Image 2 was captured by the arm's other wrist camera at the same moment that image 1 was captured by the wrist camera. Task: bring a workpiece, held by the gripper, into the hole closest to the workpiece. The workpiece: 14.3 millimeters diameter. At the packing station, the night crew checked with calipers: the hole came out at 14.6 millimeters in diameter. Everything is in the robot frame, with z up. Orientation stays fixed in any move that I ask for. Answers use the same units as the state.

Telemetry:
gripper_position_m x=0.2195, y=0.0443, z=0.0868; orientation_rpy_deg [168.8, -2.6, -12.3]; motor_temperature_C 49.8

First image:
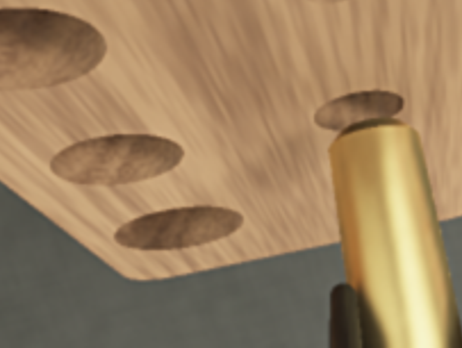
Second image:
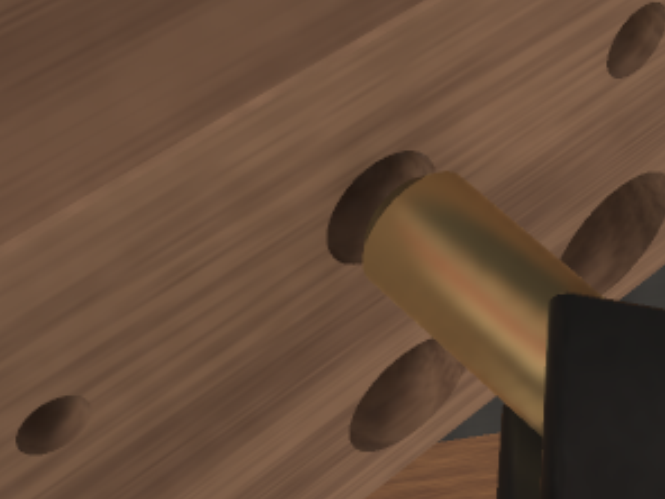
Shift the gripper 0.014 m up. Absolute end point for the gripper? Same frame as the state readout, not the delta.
x=0.2195, y=0.0443, z=0.1008
